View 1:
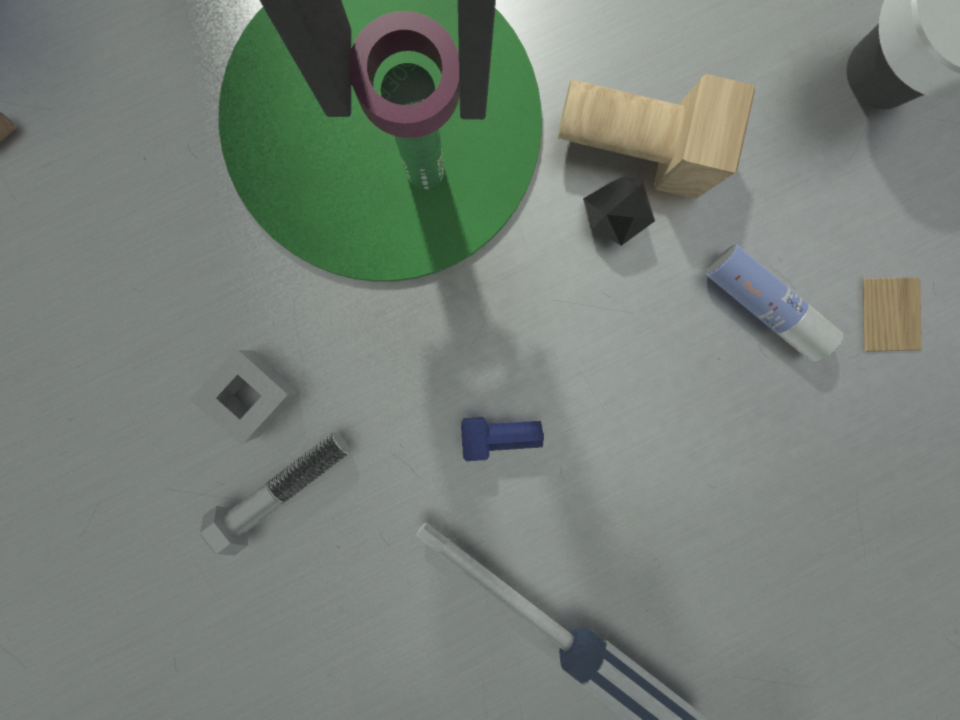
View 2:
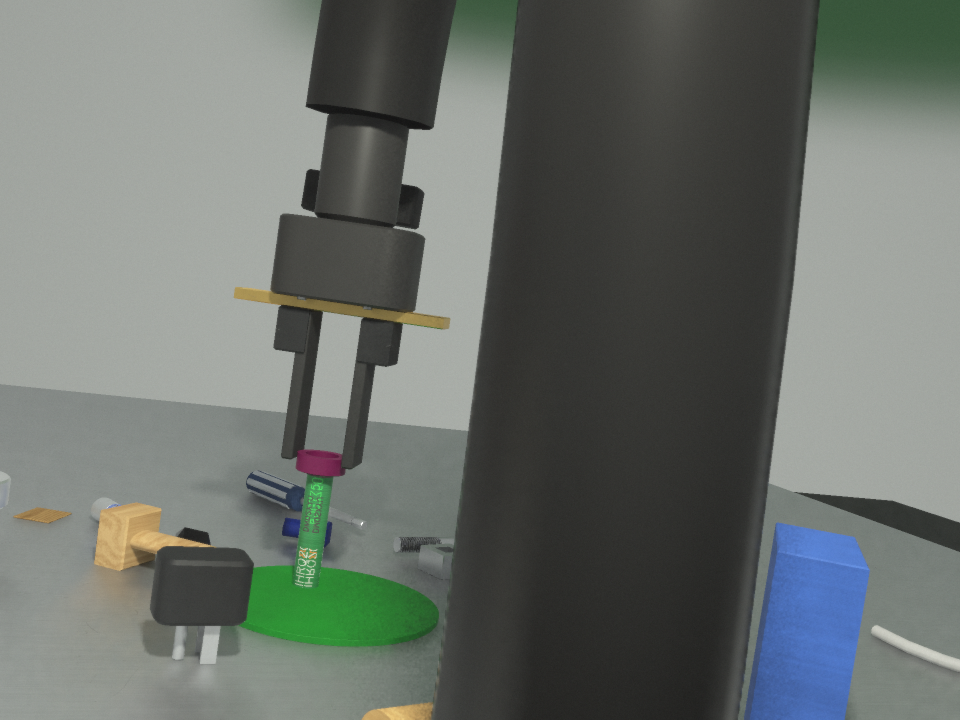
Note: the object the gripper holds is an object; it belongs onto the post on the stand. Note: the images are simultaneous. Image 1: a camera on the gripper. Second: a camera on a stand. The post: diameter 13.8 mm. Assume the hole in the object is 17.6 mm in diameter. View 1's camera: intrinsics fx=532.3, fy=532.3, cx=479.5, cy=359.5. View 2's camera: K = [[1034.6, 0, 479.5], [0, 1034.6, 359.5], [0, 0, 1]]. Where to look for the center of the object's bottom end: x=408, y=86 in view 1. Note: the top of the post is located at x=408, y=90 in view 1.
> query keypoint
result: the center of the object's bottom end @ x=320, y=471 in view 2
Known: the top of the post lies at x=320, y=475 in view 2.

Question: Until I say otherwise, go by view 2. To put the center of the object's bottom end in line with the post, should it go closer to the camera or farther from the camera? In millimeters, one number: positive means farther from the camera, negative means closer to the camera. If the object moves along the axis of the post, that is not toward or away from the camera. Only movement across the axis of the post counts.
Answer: -0.1

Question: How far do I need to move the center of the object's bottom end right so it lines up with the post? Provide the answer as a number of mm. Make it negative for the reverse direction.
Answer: 0.4
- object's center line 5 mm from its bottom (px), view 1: x=406, y=75
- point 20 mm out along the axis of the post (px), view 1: x=398, y=44
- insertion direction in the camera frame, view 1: [-0.03, -0.01, 1.00]
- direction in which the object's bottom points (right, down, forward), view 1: [-0.03, -0.01, 1.00]
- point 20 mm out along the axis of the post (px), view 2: x=325, y=437
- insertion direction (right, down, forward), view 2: [-0.14, 0.99, 0.06]
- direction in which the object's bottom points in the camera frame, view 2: [-0.14, 0.99, 0.06]
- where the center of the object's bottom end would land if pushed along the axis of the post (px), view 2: x=319, y=474
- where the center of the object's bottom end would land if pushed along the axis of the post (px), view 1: x=409, y=90

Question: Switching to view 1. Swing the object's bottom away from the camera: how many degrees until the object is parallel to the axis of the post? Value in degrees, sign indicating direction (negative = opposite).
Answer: 0
